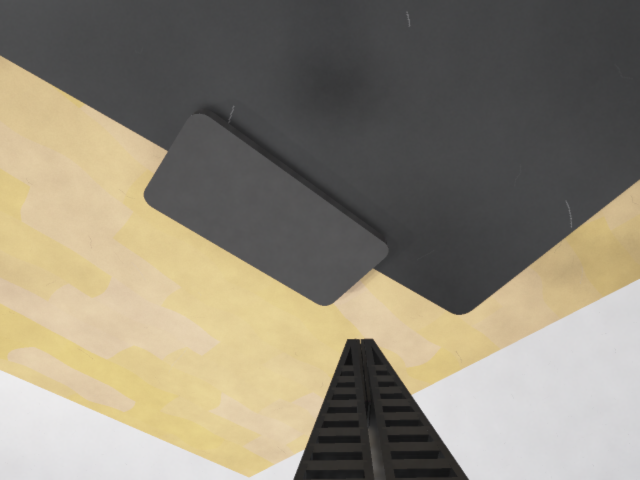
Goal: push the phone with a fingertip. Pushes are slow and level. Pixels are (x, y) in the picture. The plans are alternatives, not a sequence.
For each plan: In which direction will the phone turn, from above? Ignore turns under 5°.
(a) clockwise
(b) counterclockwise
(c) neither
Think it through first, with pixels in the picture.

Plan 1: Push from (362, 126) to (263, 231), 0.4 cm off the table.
Center of mass: (272, 222)
The line of the push goes through the center of mass.
That leaves almost no lever to turn it.
Answer: c

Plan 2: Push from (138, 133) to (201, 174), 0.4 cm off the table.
Center of mass: (272, 222)
The line of the push goes through the center of mass.
That leaves almost no lever to turn it.
Answer: c

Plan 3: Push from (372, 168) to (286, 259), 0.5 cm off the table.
Center of mass: (272, 222)
Looking along the push, its line passes 2.5 cm left of the center of mass.
Pushing on the left turns it clockwise.
Answer: a
